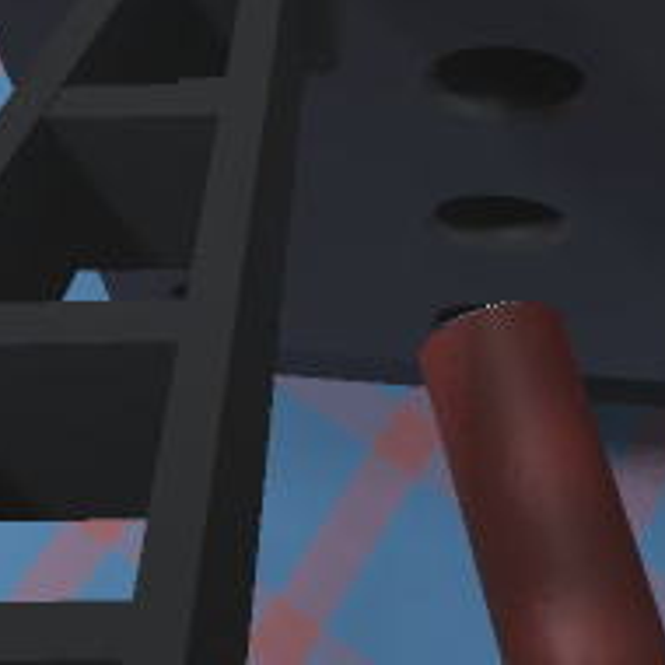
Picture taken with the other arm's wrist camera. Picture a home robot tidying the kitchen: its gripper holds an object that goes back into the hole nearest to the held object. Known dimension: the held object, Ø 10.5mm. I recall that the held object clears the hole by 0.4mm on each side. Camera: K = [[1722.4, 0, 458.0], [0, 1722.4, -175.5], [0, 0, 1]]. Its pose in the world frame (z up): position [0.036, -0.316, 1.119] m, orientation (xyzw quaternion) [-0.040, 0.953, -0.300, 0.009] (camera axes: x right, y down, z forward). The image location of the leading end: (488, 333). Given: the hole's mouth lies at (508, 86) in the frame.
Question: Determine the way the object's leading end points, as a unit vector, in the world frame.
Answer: [0.35, -0.94, -0.07]

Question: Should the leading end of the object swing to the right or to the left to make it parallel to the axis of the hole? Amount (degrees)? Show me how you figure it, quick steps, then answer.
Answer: Leading end at (488, 333)
20 mm back along its center line: (576, 623)
If it were straight, that would be at (466, 639)
The difference has a component of 108.0 px to the right
At about 15.62 px/mm, that's 108.0 / 15.62 = 6.9 mm
Its back end leans asin(6.9 / 20) = 20° that way, so its leading end points to the left
So: Right, 20°

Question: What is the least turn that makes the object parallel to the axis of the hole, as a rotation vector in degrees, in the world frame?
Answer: [-4, 0, -20]

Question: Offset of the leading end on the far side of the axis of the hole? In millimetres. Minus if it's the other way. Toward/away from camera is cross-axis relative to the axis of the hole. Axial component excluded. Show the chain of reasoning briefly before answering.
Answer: Leading end at (488, 333), hole at (508, 86)
Gap along the axis ≈ 18.3 mm
Pushed straight in, it lands at (505, 99)
Its miss has a component of 13.2 px further from the camera
Scale that way ≈ 5.83 px/mm
Offset = 13.2 / 5.83 = 2.3 mm
So: +2.3
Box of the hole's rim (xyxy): [434, 51, 582, 119]
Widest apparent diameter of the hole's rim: 148 px
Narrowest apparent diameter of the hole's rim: 67 px
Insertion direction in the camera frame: [0.08, -0.82, 0.57]
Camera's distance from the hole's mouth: 13.2 cm
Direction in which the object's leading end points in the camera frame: [-0.27, -0.75, 0.61]
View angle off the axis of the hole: 64°
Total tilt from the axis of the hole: 21°
